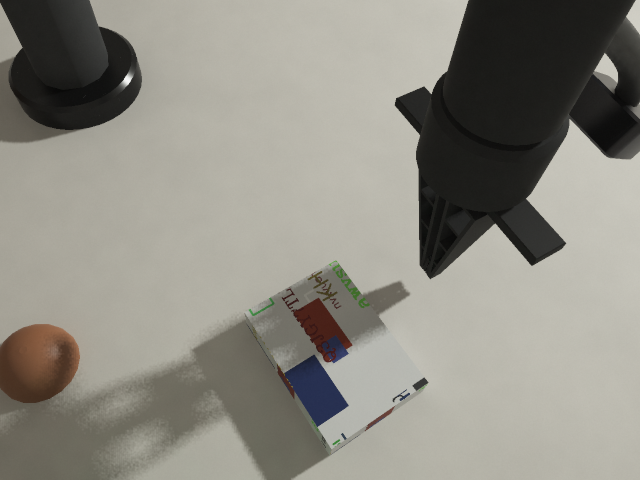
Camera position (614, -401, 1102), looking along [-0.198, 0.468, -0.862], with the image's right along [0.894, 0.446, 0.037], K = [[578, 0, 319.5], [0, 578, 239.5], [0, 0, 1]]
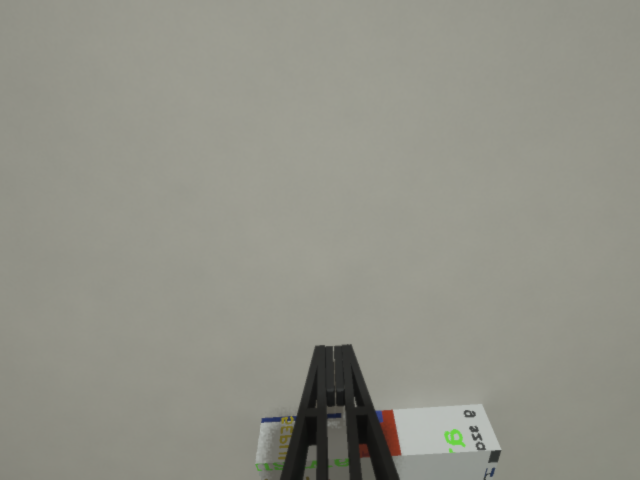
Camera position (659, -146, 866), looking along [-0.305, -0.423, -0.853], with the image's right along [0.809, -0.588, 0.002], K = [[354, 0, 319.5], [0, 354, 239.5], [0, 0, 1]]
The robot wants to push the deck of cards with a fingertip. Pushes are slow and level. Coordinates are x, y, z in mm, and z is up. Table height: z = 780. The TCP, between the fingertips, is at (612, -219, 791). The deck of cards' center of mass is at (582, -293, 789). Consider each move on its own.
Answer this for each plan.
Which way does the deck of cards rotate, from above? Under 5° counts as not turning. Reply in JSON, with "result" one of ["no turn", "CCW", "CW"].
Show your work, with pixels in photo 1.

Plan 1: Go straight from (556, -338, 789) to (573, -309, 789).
Center of mass: (333, 351)
Path: (254, 403) to (306, 370)
Looking along the push, its line passes 1 mm right of the center of mass.
That leaves almost no lever to turn it.
Answer: {"result": "no turn"}

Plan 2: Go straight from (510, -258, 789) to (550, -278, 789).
Center of mass: (333, 351)
Path: (253, 251) to (295, 305)
The line of the push goes through the center of mass.
That leaves almost no lever to turn it.
Answer: {"result": "no turn"}

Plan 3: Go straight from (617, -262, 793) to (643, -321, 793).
Center of mass: (333, 351)
Path: (412, 329) to (417, 448)
Looking along the push, its line passes 45 mm left of the center of mass.
Pushing on the left turns it clockwise.
Answer: {"result": "CW"}

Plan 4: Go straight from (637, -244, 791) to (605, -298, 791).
Center of mass: (333, 351)
Path: (455, 320) to (367, 377)
Looking along the push, its line passes 23 mm left of the center of mass.
Pushing on the left turns it clockwise.
Answer: {"result": "CW"}

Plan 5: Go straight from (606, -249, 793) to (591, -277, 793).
Center of mass: (333, 351)
Path: (403, 303) to (360, 332)
Looking along the push, its line passes 1 mm left of the center of mass.
That leaves almost no lever to turn it.
Answer: {"result": "no turn"}

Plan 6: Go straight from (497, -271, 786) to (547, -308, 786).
Center of mass: (333, 351)
Path: (224, 262) to (266, 348)
Looking along the push, its line passes 32 mm right of the center of mass.
Pushing on the right turns it counterclockwise.
Answer: {"result": "CCW"}
